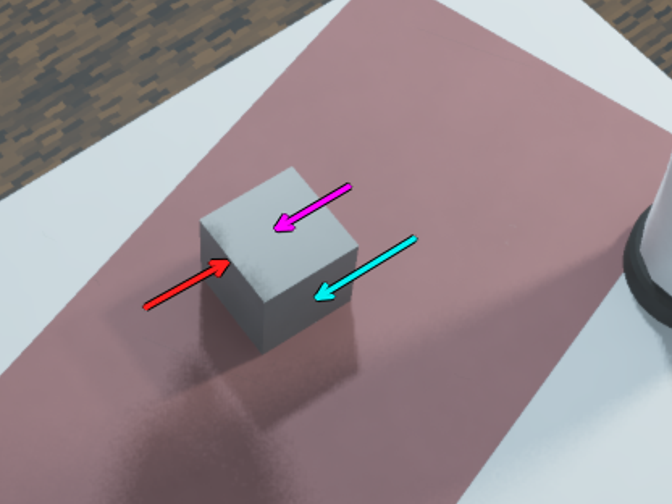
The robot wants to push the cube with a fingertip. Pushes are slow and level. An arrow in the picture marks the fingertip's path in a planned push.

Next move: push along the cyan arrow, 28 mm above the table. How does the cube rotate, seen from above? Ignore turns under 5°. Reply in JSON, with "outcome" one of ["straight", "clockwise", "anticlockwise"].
{"outcome": "clockwise"}
